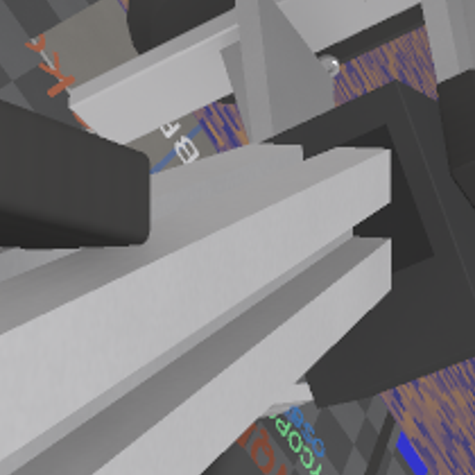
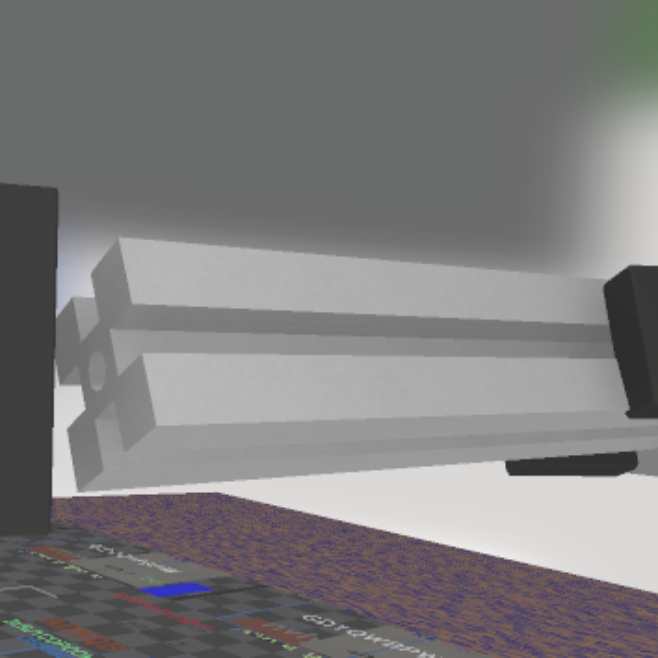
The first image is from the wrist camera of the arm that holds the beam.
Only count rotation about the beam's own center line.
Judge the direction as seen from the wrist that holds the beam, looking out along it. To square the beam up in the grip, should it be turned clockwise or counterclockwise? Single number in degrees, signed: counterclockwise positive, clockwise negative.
4
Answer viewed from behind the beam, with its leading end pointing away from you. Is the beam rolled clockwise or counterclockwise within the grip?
Clockwise
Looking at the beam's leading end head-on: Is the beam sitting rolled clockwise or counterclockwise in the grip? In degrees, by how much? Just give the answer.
4 degrees counterclockwise
